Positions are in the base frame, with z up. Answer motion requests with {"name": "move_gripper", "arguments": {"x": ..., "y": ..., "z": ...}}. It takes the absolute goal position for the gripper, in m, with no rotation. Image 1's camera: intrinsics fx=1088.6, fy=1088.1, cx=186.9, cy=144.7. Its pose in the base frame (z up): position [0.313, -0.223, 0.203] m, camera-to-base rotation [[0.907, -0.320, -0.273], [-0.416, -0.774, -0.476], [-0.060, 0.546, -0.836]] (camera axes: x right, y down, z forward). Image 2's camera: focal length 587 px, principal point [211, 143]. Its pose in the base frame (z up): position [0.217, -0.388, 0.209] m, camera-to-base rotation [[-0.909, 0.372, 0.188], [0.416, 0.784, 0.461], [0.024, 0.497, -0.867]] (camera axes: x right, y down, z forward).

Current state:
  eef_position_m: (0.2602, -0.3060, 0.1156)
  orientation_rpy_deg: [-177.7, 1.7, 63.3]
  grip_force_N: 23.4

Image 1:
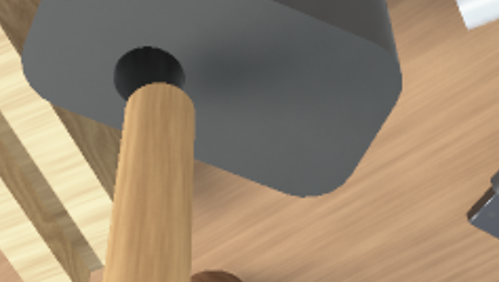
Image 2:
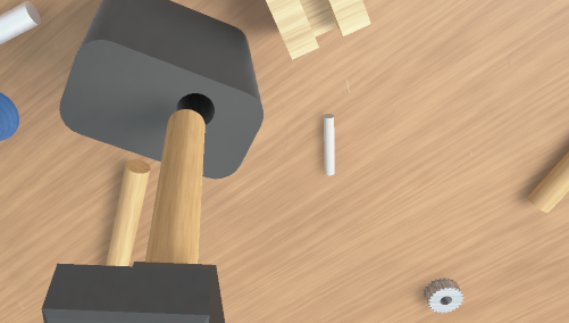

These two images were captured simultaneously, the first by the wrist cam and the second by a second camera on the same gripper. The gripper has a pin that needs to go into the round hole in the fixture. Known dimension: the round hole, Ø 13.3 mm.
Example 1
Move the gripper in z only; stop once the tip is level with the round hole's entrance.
{"name": "move_gripper", "arguments": {"x": 0.2602, "y": -0.3060, "z": 0.1040}}
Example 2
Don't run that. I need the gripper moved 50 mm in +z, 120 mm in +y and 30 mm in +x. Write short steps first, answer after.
Now at (0.2602, -0.3060, 0.1156)
Move by (0.0300, 0.1200, 0.0500)
x: 0.2602 + 0.0300 = 0.2902
y: -0.3060 + 0.1200 = -0.1860
z: 0.1156 + 0.0500 = 0.1656
=> {"name": "move_gripper", "arguments": {"x": 0.2902, "y": -0.1860, "z": 0.1656}}
